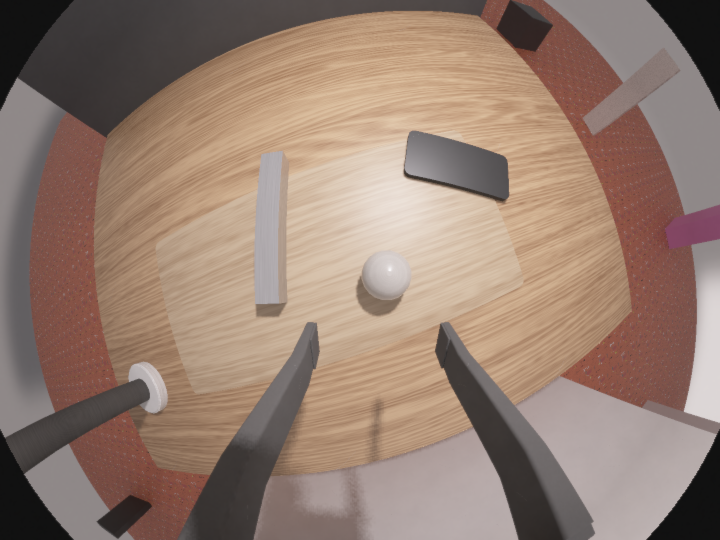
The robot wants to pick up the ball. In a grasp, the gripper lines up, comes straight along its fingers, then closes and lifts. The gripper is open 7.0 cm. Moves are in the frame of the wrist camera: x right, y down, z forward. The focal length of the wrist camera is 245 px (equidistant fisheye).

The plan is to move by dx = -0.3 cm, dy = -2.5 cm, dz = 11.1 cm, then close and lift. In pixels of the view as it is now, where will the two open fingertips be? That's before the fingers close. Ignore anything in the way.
(332, 283) and (401, 284)

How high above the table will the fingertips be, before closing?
4.3 cm

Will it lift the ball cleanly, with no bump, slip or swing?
No
